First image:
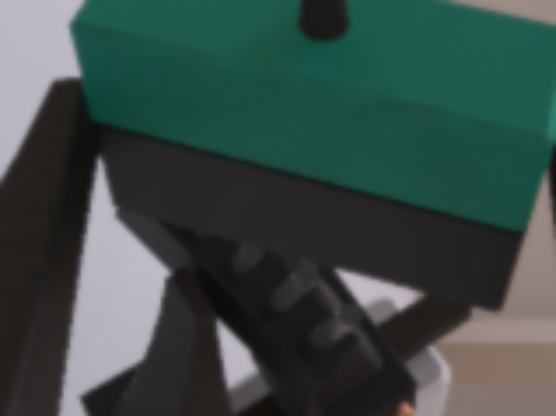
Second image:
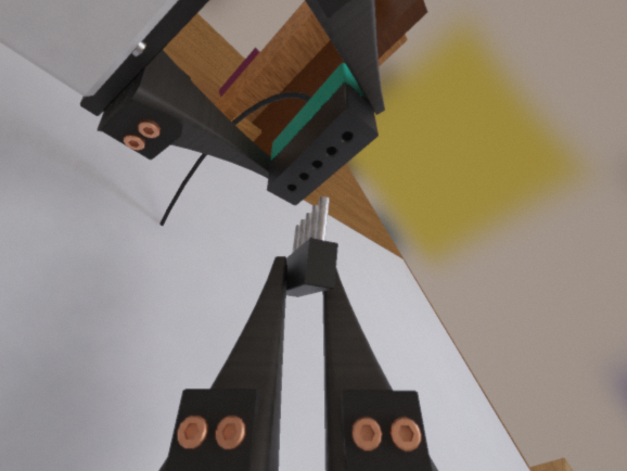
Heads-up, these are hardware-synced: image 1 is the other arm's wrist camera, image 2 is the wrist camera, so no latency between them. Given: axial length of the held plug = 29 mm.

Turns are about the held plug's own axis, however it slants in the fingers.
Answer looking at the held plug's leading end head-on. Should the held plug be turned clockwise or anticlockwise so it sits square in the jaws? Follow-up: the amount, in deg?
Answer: 17 degrees clockwise
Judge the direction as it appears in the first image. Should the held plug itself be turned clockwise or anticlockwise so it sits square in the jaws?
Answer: clockwise
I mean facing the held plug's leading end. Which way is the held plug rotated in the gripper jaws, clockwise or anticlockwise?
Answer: anticlockwise
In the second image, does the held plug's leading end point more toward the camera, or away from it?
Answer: away
